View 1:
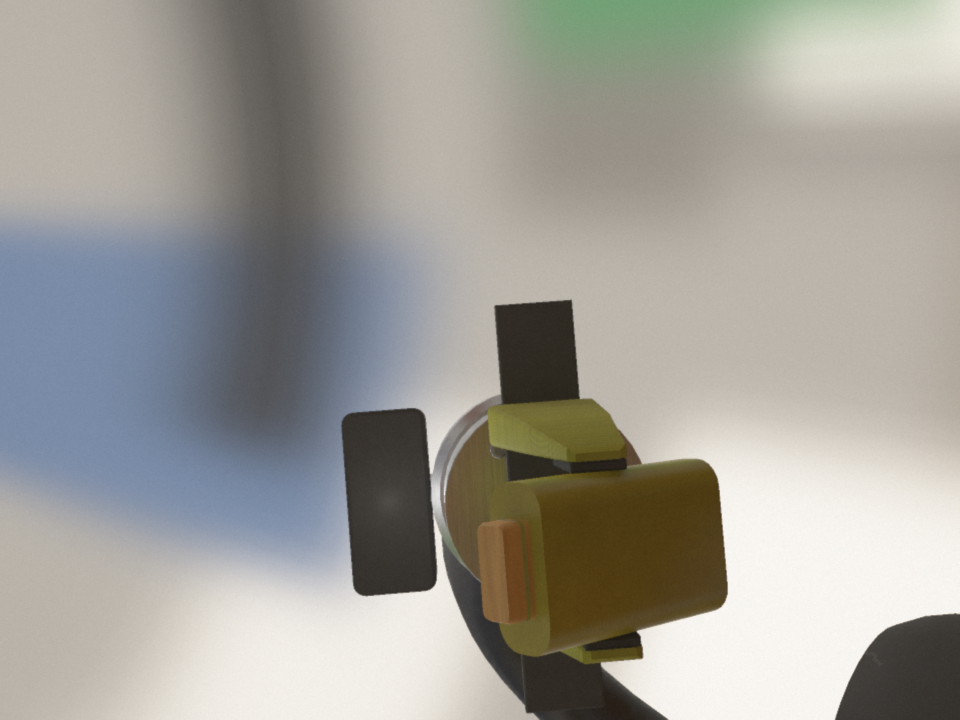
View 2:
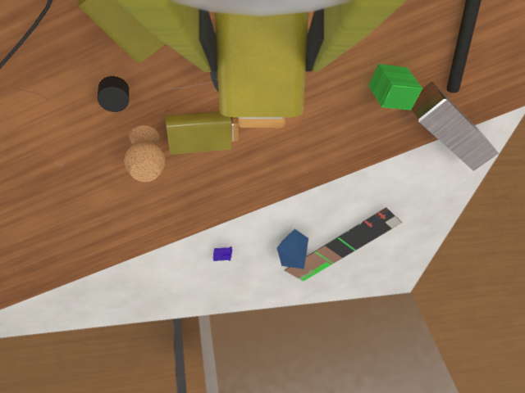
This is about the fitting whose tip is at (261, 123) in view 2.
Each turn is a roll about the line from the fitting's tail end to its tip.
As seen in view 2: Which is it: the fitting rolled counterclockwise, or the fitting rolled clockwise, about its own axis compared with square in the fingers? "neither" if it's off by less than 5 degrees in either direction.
neither
